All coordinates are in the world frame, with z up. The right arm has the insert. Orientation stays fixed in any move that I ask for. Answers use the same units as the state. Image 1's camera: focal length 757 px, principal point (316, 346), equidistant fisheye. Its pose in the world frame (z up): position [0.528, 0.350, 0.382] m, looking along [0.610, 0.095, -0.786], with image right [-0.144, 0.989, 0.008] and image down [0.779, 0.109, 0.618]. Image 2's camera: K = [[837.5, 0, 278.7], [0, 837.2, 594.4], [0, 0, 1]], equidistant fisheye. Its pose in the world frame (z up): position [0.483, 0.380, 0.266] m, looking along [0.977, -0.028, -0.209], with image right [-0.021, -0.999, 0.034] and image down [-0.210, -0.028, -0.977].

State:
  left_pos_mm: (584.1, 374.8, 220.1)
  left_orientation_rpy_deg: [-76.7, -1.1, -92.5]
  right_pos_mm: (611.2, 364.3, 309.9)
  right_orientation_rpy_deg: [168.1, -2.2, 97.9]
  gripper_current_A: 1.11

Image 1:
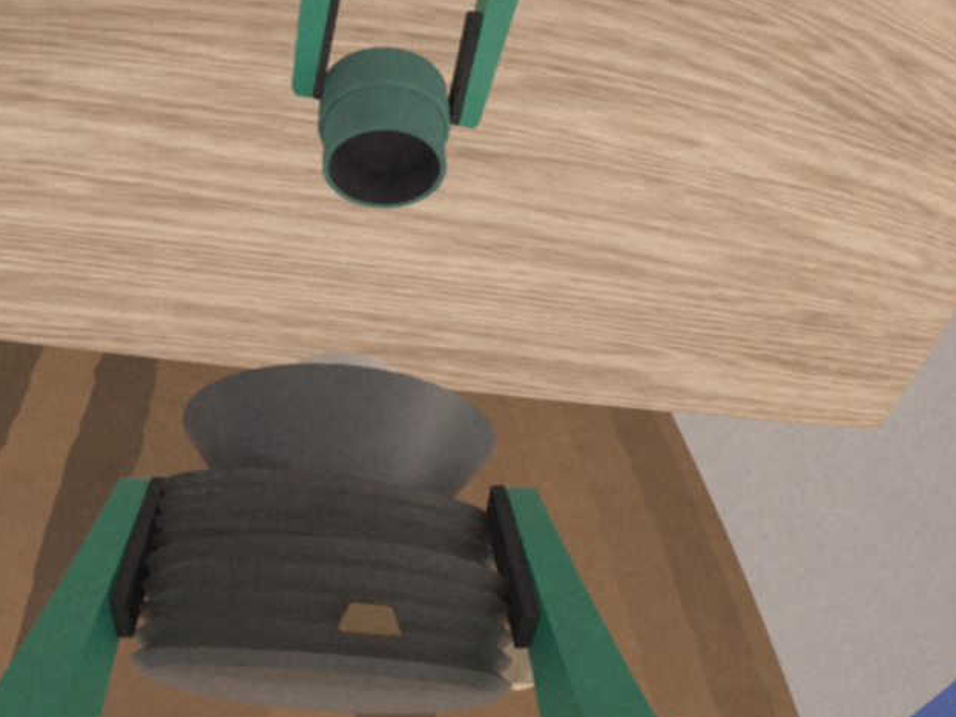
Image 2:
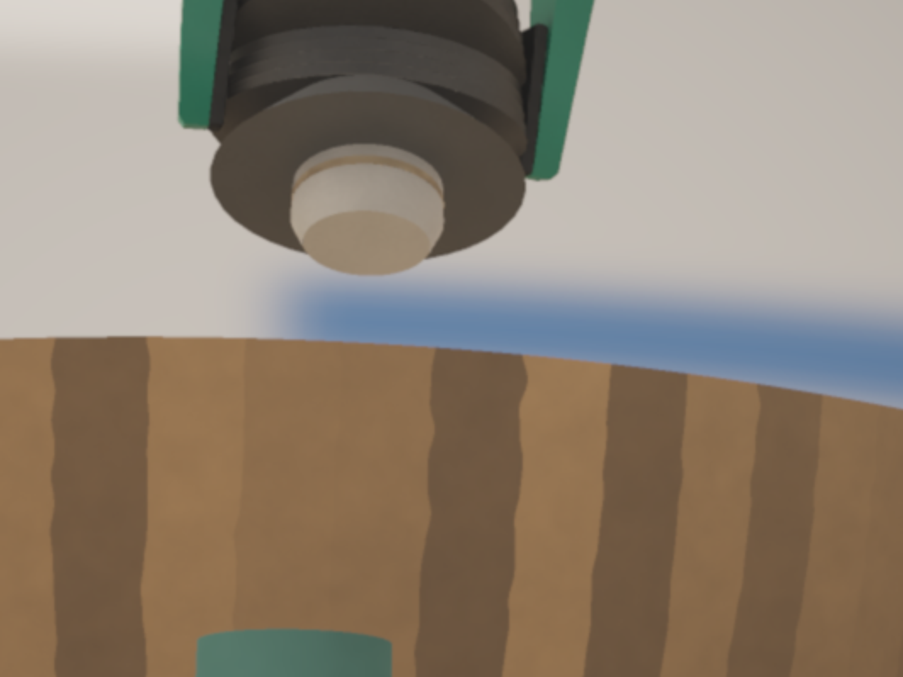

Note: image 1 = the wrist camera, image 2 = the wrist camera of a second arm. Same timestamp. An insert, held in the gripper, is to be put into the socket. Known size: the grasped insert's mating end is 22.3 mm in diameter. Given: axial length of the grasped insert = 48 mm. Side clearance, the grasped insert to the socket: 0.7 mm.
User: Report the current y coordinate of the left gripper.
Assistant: 374.8
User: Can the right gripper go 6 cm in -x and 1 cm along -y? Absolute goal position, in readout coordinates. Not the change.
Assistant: (551.2, 354.3, 309.9)
